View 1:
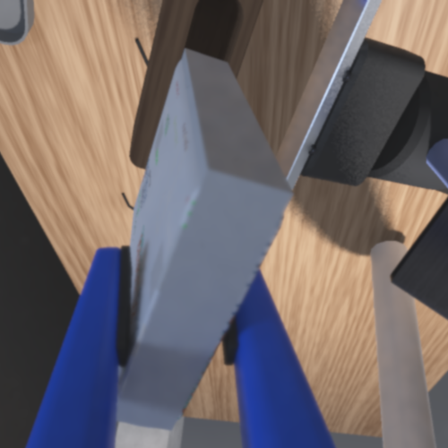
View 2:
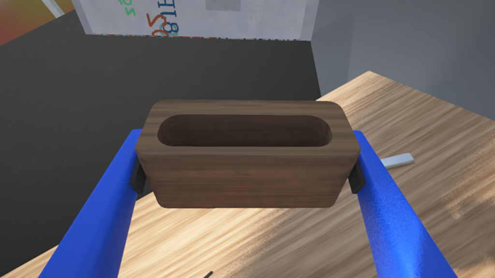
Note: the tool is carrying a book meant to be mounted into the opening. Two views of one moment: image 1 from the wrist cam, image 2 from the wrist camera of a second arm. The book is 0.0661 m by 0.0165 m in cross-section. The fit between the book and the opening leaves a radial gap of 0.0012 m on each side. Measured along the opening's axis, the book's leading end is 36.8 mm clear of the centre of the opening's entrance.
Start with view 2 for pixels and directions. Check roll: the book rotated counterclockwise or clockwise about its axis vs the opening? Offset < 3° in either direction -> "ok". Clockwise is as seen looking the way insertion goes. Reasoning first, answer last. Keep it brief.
Across its leading end, its midline runs from x=94, y=24 to x=306, y=30
Matched to the opening, that would run from x=93, y=26 to x=305, y=29
So it's rolled about 2° clockwise
Final answer: ok
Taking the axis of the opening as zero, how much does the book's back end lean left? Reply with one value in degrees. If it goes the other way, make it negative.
0
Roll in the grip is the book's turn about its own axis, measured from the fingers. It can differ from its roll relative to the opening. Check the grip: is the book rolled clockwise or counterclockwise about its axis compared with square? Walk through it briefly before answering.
Across its leading end, its midline runs from x=94, y=24 to x=306, y=30
Square in the fingers, that would run from x=84, y=37 to x=297, y=19
So it's rolled about 17° clockwise
Final answer: clockwise
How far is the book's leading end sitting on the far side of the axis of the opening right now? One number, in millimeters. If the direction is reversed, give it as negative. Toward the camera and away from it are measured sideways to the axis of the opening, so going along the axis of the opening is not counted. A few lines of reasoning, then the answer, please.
View 2: leading end at x=200, y=27, opening at x=245, y=129
View 1: leading end at x=175, y=150, opening at x=197, y=86
Let g be the gap along the axis, d the offset away from view 2's camera, and s the offset to the right in view 2
s ≈ -14.0 mm
In view 2 it looks 31.2 mm out along the axis: 0.74 g + 0.67 d + 0.06 s = 31.2
In view 1 it looks -12.8 mm across the axis (right is positive): -0.9 d + 0.44 s = -12.8
Solving: g = 36.6 mm, d = 7.4 mm
Final answer: 7.4
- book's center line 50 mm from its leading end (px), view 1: x=179, y=222
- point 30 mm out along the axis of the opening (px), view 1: x=202, y=109
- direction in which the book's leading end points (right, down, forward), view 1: [-0.02, -0.58, 0.81]
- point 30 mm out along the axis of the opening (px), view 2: x=247, y=58
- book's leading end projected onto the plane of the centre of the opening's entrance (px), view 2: x=210, y=119
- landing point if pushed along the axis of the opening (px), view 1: x=173, y=117
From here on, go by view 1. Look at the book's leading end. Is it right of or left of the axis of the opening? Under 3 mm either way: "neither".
left
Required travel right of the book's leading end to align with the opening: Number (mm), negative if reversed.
11.7
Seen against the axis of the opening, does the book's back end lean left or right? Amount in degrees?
0°
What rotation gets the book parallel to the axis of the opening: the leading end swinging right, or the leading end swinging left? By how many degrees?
0°
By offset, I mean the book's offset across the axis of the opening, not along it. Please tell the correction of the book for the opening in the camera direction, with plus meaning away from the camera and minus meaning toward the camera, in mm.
-10.7 mm
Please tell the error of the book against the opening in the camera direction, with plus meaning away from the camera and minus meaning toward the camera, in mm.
+10.7 mm
